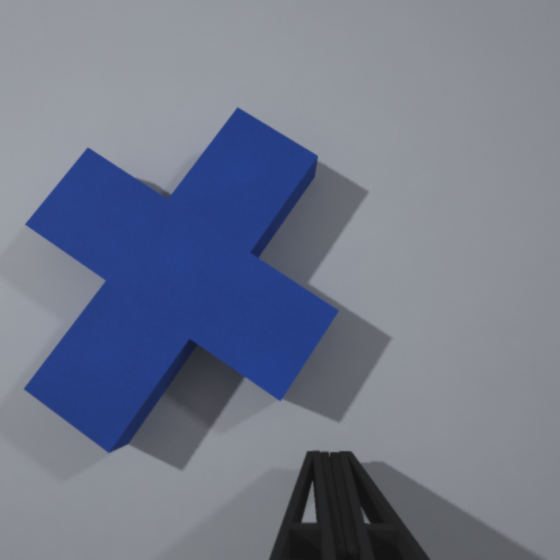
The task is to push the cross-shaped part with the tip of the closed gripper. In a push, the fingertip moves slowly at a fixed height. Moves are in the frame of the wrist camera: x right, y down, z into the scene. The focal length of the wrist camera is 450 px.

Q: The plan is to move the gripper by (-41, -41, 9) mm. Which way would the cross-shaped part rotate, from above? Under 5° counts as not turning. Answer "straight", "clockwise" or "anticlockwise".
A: clockwise
